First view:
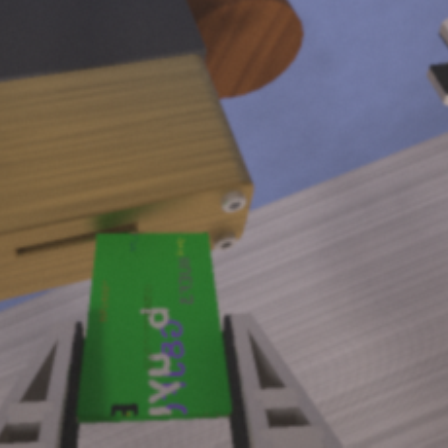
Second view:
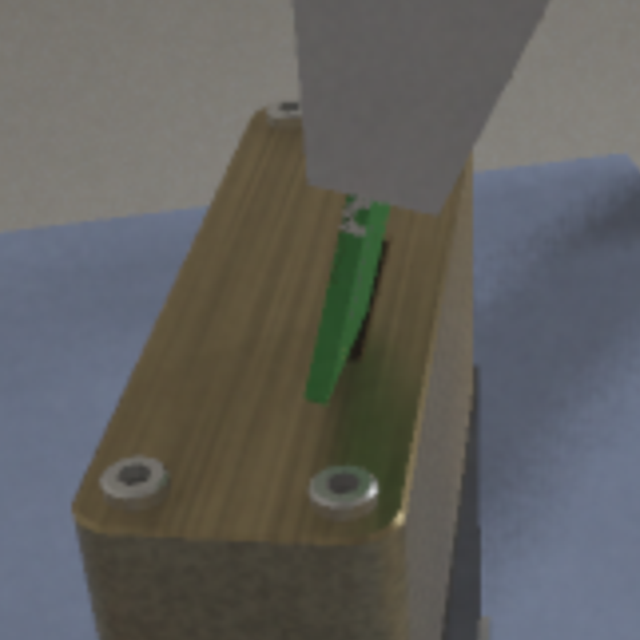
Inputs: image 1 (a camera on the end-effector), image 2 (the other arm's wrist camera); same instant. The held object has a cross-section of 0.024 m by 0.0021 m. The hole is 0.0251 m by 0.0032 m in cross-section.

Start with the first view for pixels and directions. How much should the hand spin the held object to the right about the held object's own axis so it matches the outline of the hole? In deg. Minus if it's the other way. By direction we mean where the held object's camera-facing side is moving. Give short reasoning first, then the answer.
Across its leading end, its midline runs from (97, 236) to (207, 234)
Matched to the hole, that would run from (97, 237) to (208, 233)
So it's rolled about 2° to the right
So: -2

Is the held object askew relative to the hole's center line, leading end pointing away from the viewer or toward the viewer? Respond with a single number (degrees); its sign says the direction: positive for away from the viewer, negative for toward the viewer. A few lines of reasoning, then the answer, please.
If it were straight, the held object would be seen about 65° from end-on
It's seen about 51° from end-on
Its tail end leans 65 - 51 = 14° toward the viewer, so its leading end points away from the viewer
So: 14

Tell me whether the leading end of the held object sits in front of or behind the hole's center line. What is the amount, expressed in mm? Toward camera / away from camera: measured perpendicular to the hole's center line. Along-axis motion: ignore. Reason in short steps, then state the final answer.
The first view: leading end at (152, 235), hole at (77, 239)
The second view: leading end at (337, 353), hole at (359, 293)
Let g be the gap along the axis, d the offset away from the first view's camera, and s the offset to the right in the first view
s ≈ 15.8 mm
In the first view it looks 2.1 mm out along the axis: 0.9 g + 0.44 d - 0.03 s = 2.1
In the second view it looks -2.5 mm across the axis (right is positive): -0.99 d - 0.12 s = -2.5
Solving: g = 2.6 mm, d = 0.6 mm
So: Behind, 0.6 mm

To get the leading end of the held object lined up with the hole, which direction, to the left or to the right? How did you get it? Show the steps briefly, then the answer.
Leading end at (152, 235), hole at (77, 239)
Gap along the axis ≈ 2.7 mm
Pushed straight in, it lands at (150, 223)
Its miss has a component of 74.5 px to the right
Scale that way ≈ 4.71 px/mm
Offset = 74.5 / 4.71 = 15.8 mm
So: Left

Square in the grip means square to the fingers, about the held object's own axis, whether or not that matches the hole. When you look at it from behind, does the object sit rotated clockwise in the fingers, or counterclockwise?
clockwise

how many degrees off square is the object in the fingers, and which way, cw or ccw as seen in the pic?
2° cw

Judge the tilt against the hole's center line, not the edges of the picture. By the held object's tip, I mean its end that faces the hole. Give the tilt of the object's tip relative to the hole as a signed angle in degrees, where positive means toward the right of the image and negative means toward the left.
+11°

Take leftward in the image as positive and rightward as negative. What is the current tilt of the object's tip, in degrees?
-11°
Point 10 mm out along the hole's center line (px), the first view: (81, 290)
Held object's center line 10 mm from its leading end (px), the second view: (358, 257)
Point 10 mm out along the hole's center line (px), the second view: (354, 208)
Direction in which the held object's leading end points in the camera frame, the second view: [-0.22, 0.88, 0.42]
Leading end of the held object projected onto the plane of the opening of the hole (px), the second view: (338, 377)
